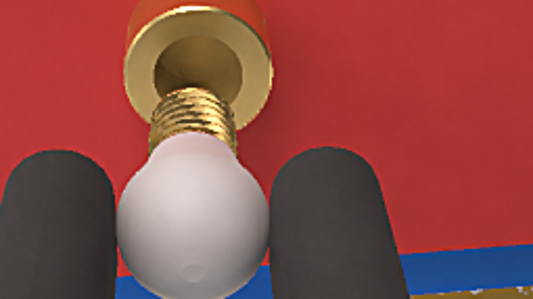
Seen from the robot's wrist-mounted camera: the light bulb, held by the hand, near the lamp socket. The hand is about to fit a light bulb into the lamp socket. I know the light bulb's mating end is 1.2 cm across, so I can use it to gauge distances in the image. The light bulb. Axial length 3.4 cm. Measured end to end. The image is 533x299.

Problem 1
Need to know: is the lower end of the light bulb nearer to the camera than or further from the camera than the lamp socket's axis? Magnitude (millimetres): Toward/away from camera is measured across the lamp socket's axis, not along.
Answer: 0.4 mm further
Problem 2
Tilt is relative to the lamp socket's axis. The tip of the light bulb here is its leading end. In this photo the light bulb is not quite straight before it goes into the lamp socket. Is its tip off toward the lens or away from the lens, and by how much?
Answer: Toward the lens, 4°
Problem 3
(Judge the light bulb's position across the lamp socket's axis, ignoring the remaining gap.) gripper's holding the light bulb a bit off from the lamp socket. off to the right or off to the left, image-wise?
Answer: to the left
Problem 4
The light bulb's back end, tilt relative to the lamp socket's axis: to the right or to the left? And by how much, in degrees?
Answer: 0 degrees
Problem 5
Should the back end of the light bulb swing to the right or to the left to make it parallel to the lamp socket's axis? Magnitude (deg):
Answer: 0 degrees
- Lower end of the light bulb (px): (192,123)
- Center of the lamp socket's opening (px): (198,76)
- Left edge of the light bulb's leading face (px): (150,123)
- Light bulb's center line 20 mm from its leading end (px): (193,205)
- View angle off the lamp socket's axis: 26 degrees
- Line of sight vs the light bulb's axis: 31 degrees
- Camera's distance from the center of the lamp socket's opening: 20.6 cm
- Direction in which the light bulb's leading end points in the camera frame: [-0.02, -0.60, 0.80]
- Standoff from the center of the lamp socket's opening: 13.9 mm
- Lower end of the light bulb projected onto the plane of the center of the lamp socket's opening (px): (192,79)
